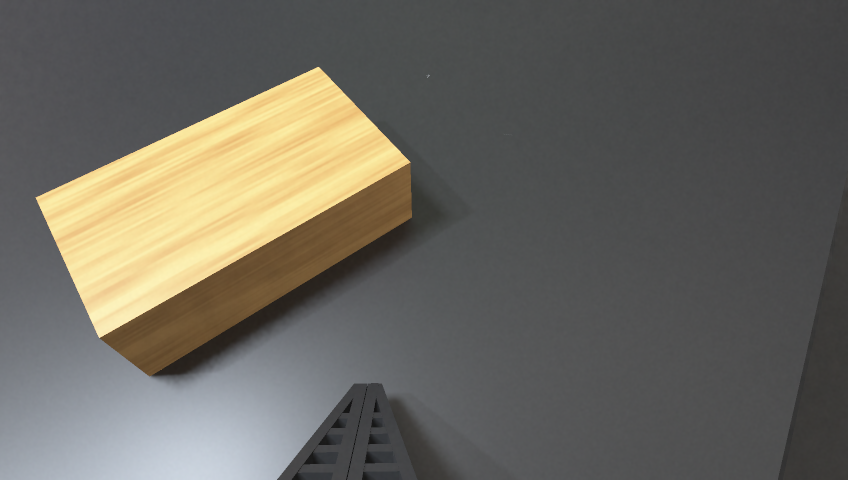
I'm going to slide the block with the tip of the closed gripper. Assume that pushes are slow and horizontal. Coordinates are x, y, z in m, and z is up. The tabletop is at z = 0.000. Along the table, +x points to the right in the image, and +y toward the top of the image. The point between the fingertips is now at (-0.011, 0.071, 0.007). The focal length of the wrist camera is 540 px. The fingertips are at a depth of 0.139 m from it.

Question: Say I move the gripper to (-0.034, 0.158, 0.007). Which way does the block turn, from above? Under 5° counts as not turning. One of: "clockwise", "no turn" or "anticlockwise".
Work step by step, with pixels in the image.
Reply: The push goes from (368, 395) to (314, 142).
In the image, it goes mostly up.
The center of mass is at (241, 208). Projected to the push's height, it's at (247, 220).
The push's line passes right of the center of mass.
Pushing up, right of the center of mass, turns it counterclockwise.
Answer: anticlockwise

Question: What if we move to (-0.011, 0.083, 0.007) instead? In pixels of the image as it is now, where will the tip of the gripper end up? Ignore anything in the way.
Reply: (370, 352)
